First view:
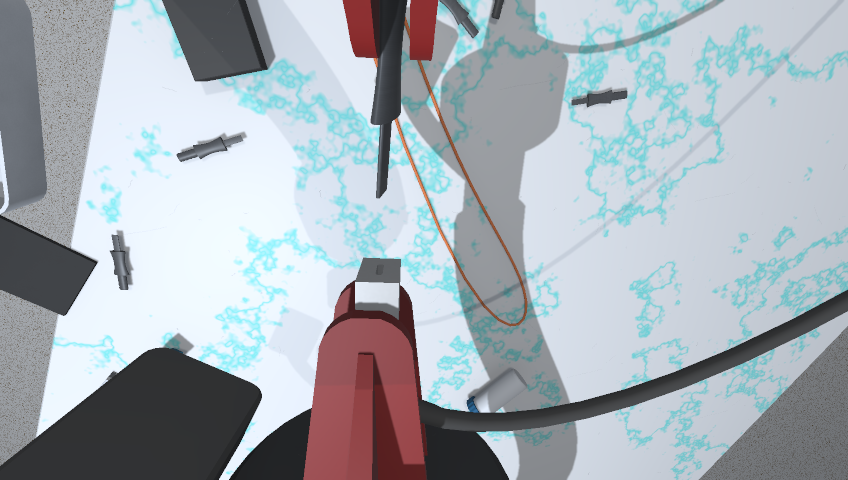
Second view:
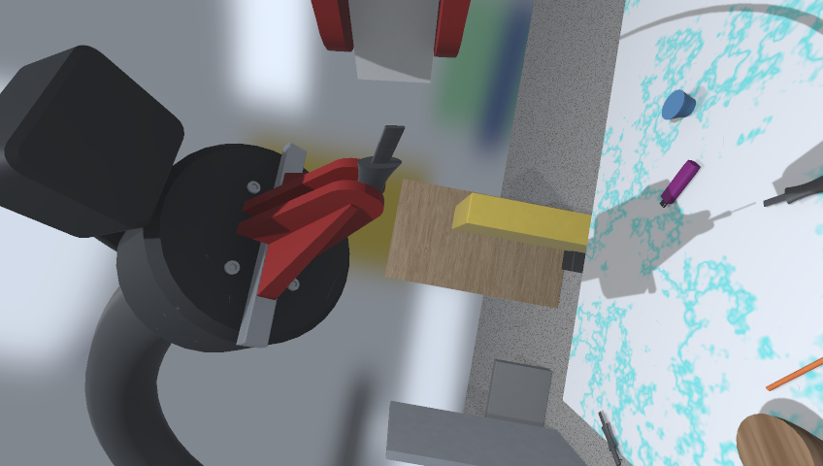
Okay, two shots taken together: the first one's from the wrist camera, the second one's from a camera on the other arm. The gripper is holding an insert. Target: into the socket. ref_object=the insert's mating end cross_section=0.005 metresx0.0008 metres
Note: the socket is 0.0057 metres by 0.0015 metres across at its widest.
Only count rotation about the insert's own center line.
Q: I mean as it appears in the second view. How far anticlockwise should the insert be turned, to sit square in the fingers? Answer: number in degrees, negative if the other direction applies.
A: -15
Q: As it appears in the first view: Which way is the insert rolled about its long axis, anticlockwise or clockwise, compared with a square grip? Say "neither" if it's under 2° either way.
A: clockwise
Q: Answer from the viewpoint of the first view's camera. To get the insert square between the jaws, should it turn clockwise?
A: no
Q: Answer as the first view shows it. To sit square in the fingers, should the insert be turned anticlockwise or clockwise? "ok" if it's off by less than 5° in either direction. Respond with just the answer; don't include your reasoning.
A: anticlockwise
